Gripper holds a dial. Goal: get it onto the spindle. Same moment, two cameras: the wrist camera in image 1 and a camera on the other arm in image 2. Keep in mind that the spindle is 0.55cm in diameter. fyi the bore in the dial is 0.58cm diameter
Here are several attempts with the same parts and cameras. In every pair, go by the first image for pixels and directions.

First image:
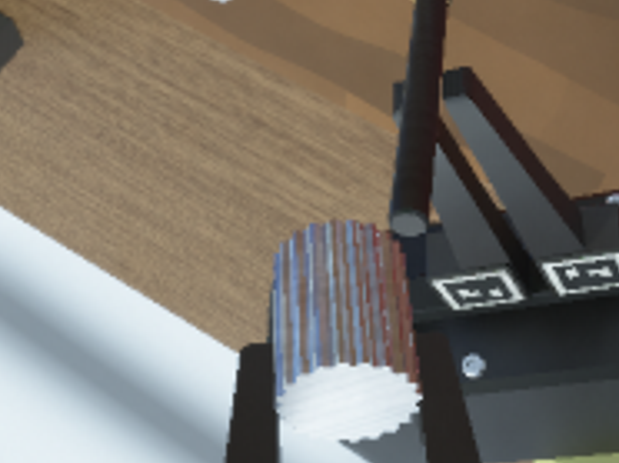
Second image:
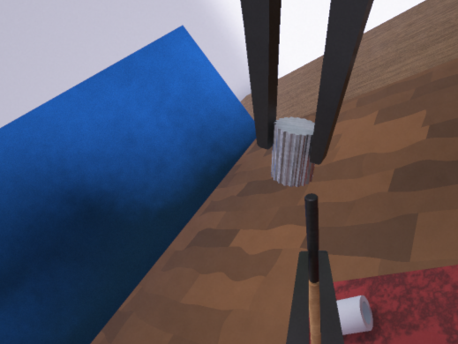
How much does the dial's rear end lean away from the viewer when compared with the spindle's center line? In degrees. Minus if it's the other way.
-2
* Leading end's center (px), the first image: (338, 262)
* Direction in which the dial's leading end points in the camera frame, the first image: [-0.05, -0.71, 0.71]
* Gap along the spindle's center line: 7.7 mm

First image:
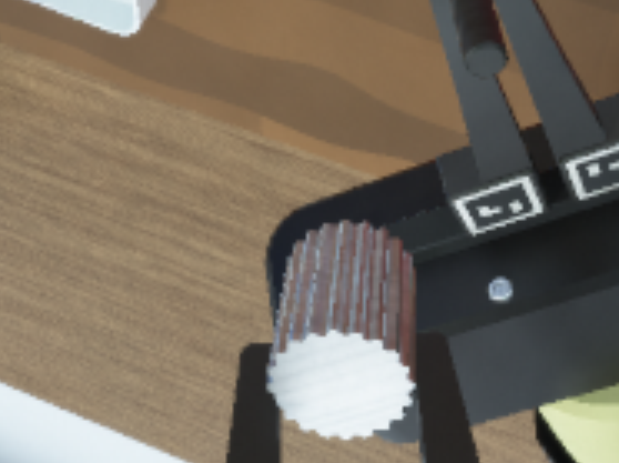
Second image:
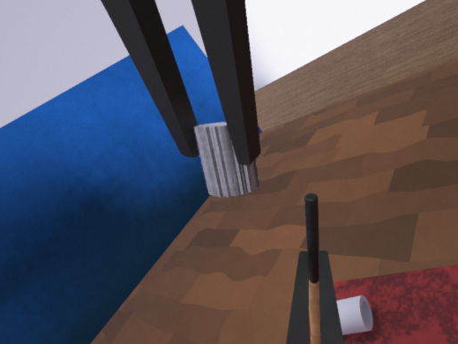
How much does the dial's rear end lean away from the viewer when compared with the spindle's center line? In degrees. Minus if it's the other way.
-11
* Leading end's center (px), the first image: (351, 272)
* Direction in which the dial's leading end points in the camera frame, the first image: [0.08, -0.53, 0.85]
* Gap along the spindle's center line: 13.2 mm

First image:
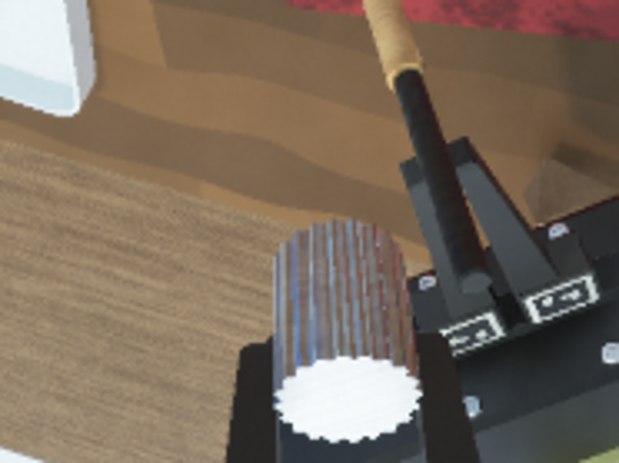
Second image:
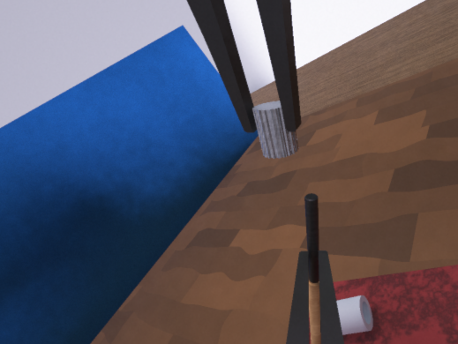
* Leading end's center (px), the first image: (339, 264)
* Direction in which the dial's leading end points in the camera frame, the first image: [-0.04, -0.67, 0.74]
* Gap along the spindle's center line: 9.2 mm

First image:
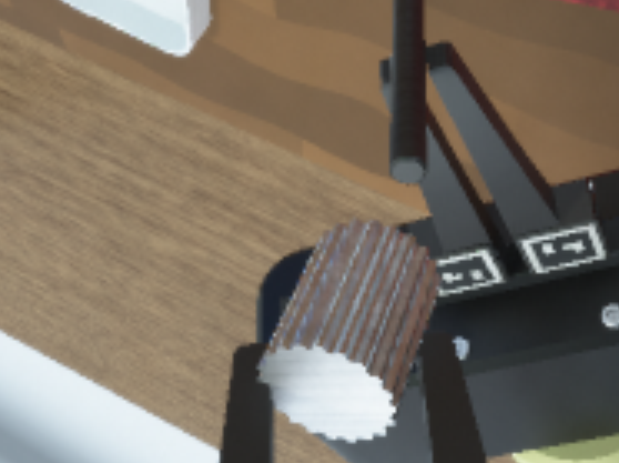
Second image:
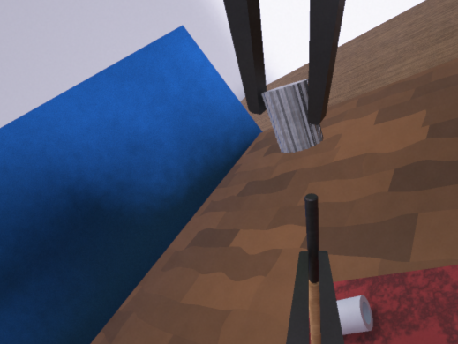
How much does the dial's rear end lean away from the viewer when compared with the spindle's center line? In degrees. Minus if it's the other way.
-1
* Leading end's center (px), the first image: (378, 267)
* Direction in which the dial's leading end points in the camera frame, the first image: [0.32, -0.62, 0.72]
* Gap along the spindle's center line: 20.6 mm

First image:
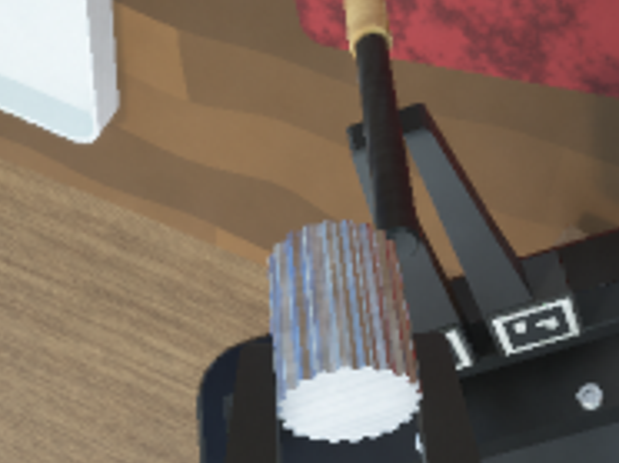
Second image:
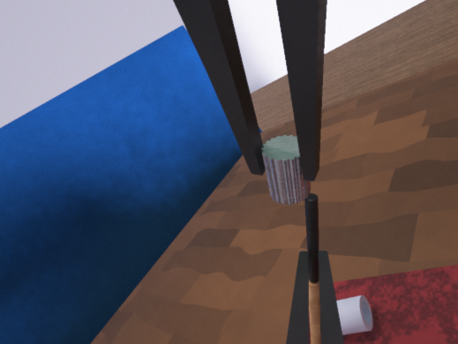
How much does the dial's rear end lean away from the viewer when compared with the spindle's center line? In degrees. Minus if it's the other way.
10
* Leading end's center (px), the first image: (333, 261)
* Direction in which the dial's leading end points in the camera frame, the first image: [-0.09, -0.73, 0.68]
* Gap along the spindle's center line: 1.6 mm
